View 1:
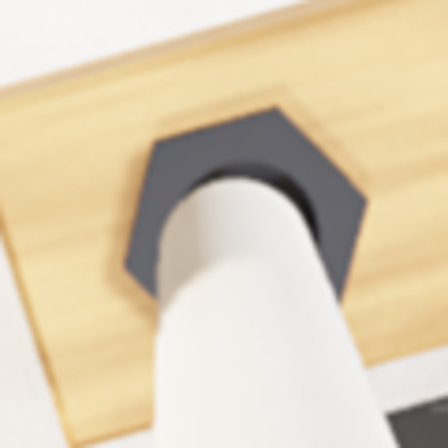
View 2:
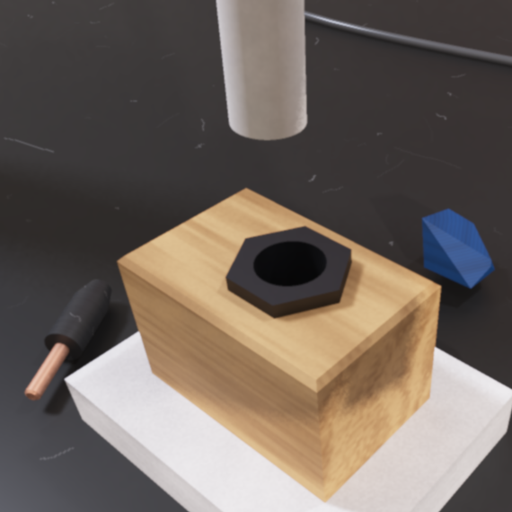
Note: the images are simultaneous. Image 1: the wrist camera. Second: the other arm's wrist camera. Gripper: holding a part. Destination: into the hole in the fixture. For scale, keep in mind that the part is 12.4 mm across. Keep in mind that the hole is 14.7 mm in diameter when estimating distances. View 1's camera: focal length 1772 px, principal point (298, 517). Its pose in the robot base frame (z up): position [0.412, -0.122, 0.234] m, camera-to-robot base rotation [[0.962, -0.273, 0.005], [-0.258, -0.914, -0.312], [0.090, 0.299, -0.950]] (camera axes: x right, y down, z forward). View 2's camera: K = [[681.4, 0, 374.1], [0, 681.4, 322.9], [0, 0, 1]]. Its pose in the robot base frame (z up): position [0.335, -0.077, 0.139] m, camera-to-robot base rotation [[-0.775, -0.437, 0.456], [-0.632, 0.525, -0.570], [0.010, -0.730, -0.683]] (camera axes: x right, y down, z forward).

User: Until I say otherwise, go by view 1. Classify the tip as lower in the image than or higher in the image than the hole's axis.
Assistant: Higher
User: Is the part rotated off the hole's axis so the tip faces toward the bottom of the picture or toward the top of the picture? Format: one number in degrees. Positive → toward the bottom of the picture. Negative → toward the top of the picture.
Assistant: -2
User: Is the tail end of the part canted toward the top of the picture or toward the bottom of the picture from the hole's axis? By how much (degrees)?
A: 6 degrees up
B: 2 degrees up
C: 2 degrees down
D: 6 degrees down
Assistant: C
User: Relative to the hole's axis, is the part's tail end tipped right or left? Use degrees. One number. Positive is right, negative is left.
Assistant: -1
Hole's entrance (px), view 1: (246, 235)
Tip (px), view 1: (234, 256)
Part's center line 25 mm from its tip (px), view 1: (247, 324)
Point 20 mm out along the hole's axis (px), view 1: (260, 267)
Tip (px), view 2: (268, 121)
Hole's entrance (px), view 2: (290, 262)
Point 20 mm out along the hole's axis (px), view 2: (281, 174)
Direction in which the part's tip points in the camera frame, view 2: [-0.05, 0.73, 0.68]
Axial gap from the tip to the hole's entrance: 32.4 mm
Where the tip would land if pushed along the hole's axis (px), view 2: (284, 276)
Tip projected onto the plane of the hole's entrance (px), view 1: (217, 204)
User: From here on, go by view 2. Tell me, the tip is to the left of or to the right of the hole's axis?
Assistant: Left
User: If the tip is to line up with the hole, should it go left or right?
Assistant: Right
